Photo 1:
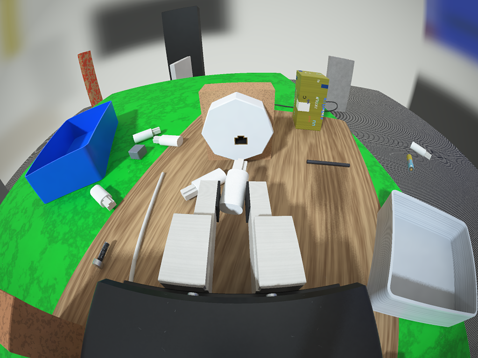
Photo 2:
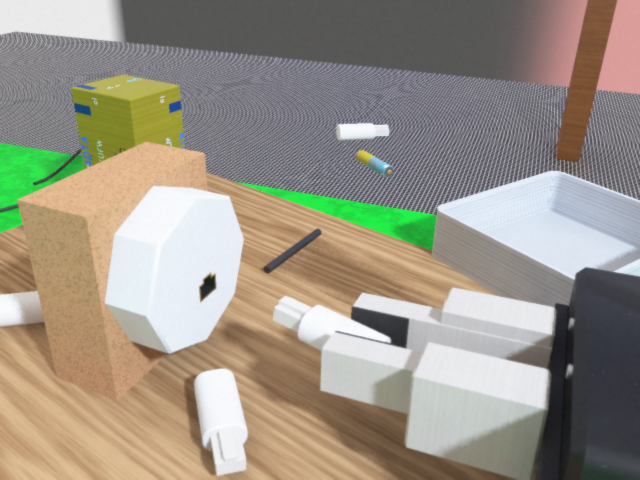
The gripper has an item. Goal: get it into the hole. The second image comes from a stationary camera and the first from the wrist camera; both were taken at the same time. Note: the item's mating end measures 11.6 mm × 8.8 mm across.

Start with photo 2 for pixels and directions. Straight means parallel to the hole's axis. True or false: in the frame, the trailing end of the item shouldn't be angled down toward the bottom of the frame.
True

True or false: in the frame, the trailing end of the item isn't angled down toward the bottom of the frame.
False

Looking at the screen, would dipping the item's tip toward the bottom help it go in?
Yes
